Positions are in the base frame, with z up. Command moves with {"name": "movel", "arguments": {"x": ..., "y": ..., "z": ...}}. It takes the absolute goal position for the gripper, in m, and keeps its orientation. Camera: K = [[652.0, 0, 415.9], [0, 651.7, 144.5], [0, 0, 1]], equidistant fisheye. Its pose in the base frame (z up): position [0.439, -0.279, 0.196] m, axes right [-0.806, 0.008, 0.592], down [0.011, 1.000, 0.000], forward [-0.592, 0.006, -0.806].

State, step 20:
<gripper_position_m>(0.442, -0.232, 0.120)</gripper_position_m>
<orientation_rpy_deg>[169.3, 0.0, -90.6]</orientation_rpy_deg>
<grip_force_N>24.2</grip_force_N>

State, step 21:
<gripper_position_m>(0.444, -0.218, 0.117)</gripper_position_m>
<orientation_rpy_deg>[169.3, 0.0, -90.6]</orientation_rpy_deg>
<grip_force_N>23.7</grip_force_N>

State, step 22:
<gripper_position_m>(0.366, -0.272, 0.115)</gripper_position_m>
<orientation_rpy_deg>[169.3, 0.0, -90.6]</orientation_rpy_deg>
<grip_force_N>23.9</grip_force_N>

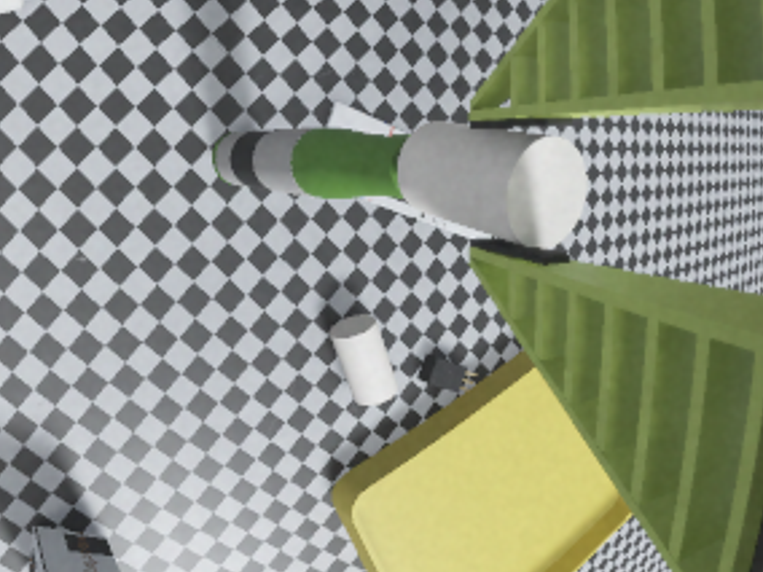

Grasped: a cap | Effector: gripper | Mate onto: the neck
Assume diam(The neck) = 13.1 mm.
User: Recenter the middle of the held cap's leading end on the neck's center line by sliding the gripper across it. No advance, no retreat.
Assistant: {"name": "movel", "arguments": {"x": 0.364, "y": -0.272, "z": 0.115}}
